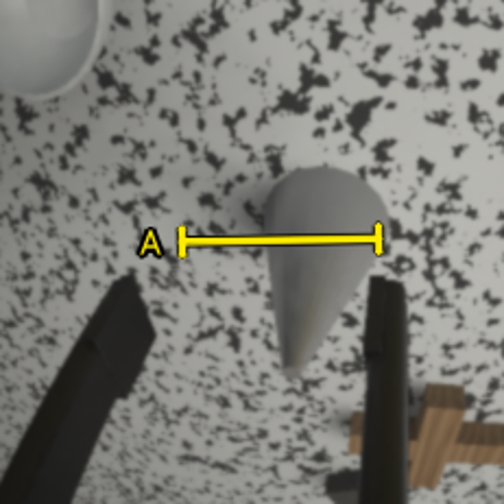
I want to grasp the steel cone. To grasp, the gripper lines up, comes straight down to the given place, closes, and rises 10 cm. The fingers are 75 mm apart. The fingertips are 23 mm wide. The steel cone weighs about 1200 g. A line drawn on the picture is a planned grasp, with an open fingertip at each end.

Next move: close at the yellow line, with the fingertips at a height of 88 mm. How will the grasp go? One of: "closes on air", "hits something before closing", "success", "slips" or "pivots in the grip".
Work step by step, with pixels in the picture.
Open fingertips: (182, 241) and (378, 238)
Way in: clear.
Between the pads: nothing. They close 29 mm to the side of it.
Answer: closes on air
